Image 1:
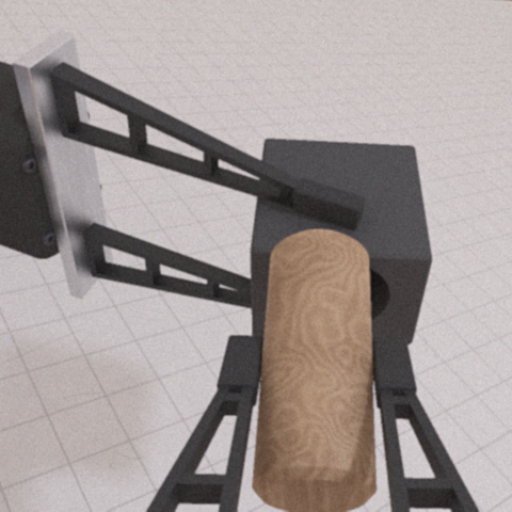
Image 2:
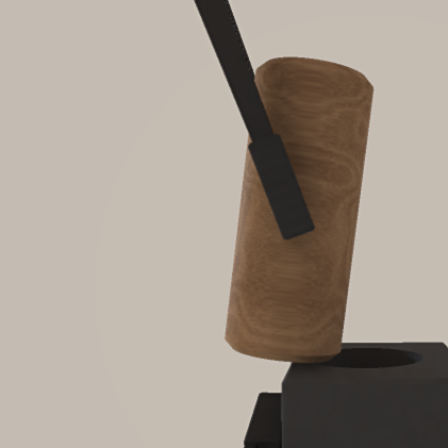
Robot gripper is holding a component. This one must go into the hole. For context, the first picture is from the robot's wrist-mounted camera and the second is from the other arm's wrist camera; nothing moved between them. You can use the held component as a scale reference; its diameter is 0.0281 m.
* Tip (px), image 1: (319, 255)

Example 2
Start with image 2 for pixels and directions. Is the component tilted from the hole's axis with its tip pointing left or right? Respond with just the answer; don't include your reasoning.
Left

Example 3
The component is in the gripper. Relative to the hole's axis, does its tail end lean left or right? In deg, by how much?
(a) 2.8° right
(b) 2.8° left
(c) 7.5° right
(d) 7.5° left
c
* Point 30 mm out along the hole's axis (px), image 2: (364, 239)
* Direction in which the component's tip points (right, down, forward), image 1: [0.02, -0.77, 0.64]
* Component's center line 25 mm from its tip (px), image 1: (318, 331)
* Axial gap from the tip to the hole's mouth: 2.8 mm
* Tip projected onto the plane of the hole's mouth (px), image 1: (319, 248)
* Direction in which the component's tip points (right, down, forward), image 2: [-0.13, 0.99, 0.06]

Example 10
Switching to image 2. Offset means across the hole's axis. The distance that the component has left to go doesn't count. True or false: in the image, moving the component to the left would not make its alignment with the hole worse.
False
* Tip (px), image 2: (282, 352)

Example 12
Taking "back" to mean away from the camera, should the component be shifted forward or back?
back

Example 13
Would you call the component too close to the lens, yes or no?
Yes
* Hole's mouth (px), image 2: (365, 357)
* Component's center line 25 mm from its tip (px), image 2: (294, 250)
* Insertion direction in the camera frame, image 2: [0.00, 1.00, 0.07]
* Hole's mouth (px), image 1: (341, 296)
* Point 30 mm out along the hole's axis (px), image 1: (343, 378)
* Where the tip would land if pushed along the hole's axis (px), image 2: (282, 363)

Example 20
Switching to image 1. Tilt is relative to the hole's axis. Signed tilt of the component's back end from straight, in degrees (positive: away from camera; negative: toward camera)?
+7.5°

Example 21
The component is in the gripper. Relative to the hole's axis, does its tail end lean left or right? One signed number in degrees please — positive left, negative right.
+0.4
